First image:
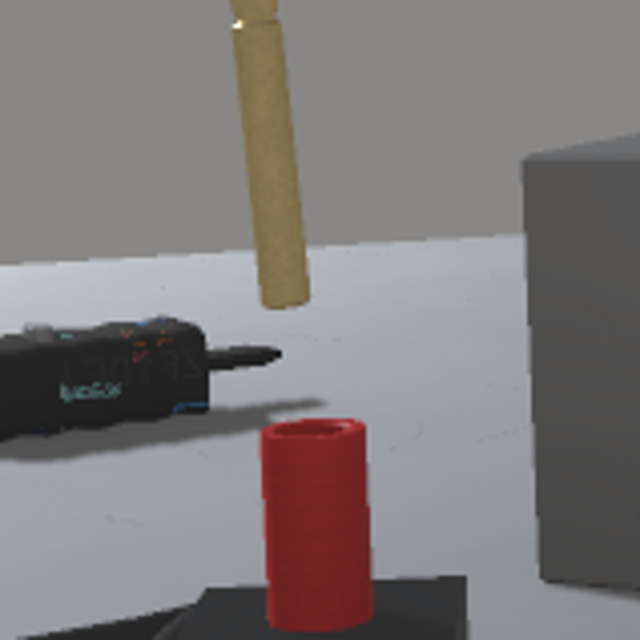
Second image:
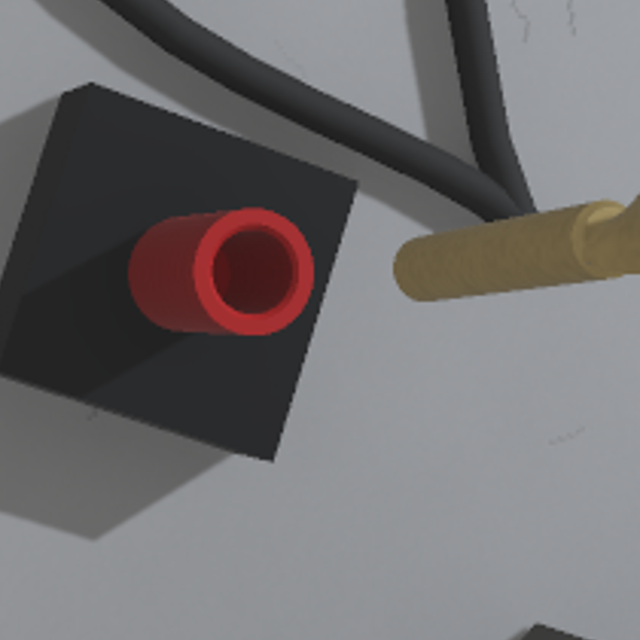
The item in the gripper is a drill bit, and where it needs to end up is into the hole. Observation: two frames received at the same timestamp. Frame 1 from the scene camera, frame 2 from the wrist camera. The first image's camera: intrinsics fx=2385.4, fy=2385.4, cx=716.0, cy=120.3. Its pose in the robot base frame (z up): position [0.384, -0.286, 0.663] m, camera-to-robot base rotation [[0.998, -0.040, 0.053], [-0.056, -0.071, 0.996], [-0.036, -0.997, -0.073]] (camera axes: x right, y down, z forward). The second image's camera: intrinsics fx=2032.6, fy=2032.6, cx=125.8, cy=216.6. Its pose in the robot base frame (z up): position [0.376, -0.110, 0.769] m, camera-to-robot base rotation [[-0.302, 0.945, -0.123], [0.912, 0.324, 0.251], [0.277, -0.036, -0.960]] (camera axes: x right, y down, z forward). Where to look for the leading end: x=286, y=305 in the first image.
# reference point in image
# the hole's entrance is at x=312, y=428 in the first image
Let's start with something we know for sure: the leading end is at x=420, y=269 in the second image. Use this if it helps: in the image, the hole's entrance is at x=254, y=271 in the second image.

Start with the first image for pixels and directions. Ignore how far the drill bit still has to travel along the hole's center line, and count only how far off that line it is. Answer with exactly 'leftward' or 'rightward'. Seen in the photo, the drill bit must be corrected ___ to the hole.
rightward
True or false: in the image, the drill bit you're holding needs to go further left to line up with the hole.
False
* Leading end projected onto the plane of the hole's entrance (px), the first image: x=291, y=411
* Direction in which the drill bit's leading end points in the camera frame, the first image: [0.09, 0.99, 0.09]
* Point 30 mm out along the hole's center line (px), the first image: x=297, y=114
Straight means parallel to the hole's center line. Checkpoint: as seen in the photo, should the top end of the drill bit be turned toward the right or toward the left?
right
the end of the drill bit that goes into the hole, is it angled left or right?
right
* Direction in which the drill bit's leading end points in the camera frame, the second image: [-0.28, 0.09, 0.96]
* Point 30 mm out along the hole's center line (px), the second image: x=411, y=267
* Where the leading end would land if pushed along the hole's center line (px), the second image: x=365, y=271
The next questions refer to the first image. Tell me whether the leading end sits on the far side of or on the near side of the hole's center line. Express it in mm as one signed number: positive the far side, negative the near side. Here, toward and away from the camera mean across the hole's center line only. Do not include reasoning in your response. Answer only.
+9.2
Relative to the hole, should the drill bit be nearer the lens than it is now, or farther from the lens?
Nearer
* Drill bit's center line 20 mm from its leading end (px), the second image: x=548, y=249
